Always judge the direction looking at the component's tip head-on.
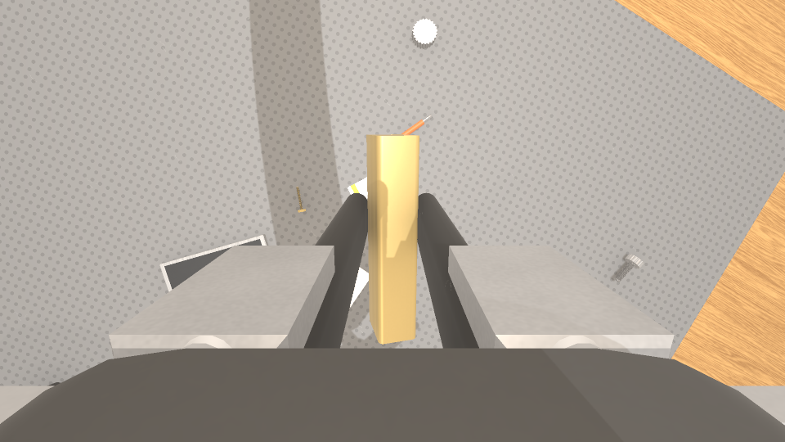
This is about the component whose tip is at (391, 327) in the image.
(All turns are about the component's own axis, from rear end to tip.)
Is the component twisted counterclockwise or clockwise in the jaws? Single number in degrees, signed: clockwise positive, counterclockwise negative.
15.0
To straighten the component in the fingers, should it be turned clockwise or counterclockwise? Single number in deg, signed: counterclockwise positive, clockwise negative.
15.0
